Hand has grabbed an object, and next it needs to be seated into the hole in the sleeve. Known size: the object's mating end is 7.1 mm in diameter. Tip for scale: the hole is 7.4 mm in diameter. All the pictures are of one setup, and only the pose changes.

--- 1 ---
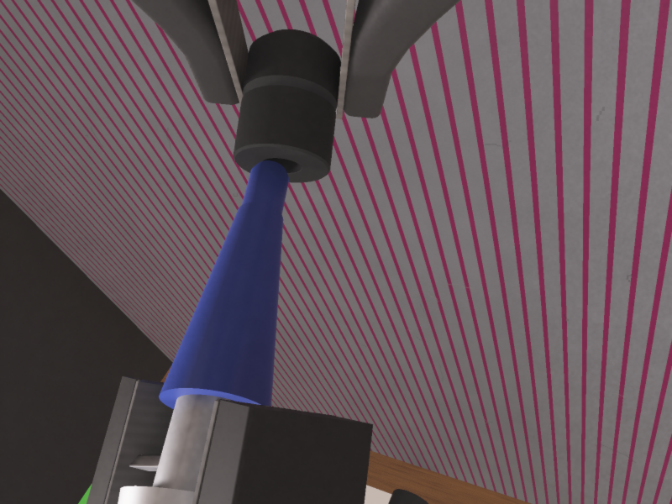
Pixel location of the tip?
[271, 171]

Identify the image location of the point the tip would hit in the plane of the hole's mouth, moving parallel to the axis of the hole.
[272, 162]

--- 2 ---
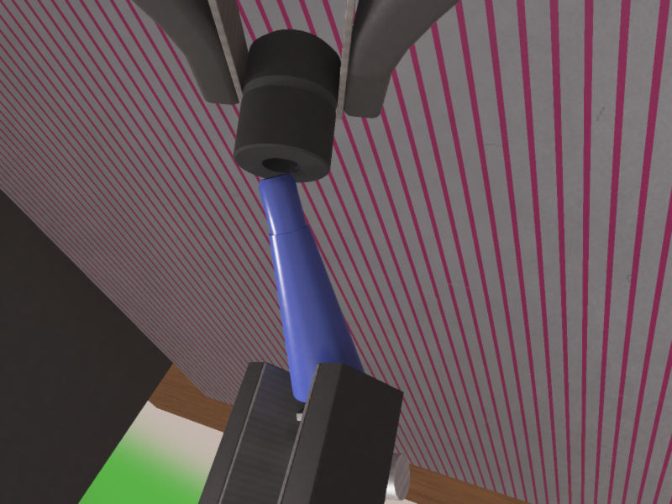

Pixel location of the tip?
[274, 176]

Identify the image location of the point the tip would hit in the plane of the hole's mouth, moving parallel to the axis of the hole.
[275, 168]

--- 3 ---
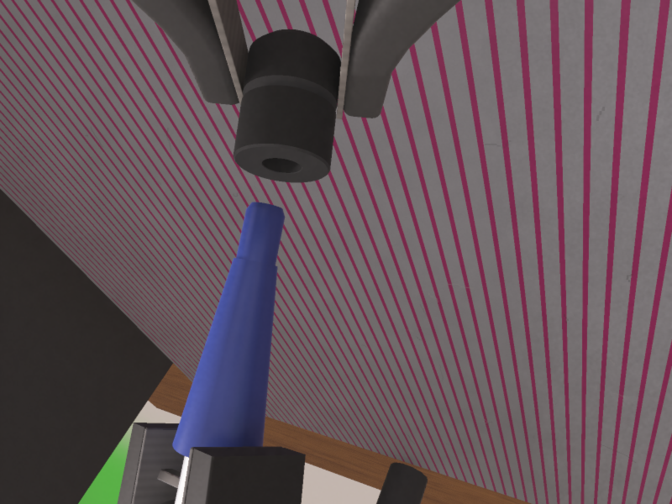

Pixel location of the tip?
[267, 206]

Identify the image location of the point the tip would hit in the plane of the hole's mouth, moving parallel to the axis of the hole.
[272, 163]

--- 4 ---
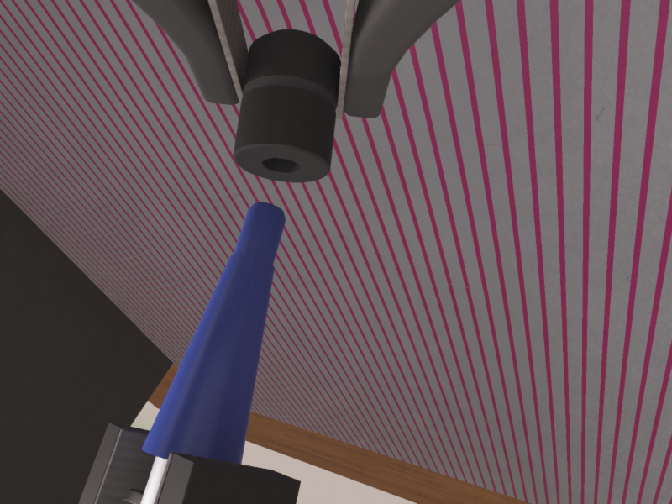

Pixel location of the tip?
[268, 209]

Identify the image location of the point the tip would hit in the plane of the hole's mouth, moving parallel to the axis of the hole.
[274, 163]

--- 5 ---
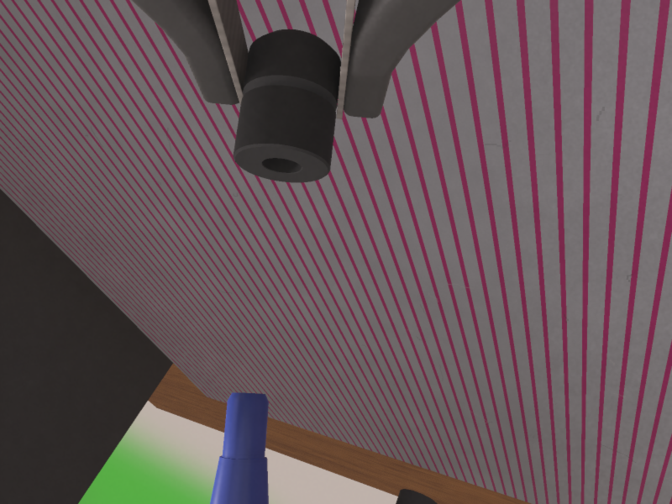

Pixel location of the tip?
[248, 393]

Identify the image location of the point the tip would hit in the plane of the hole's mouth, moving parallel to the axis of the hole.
[277, 170]

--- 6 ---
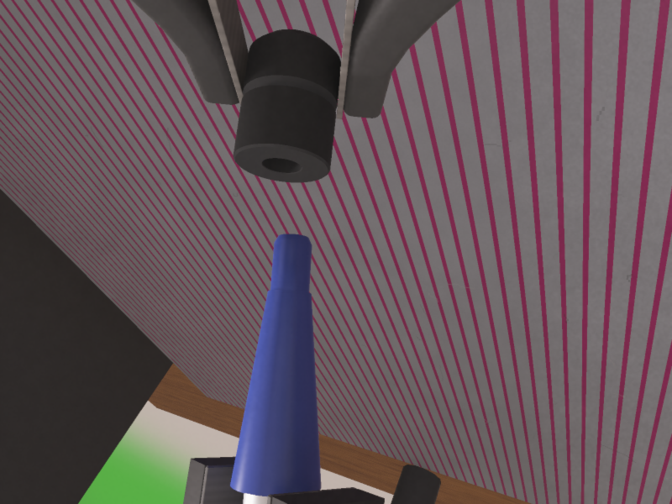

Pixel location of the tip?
[293, 237]

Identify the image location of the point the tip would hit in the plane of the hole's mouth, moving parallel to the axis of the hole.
[301, 174]

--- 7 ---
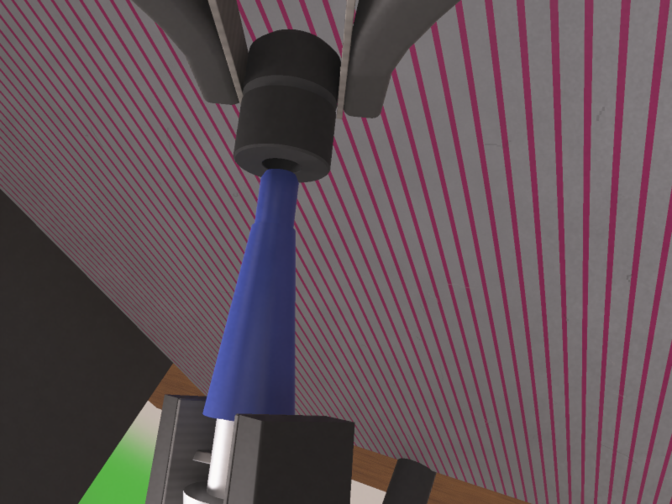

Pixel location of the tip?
[280, 174]

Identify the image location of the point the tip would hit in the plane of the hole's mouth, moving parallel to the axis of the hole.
[281, 166]
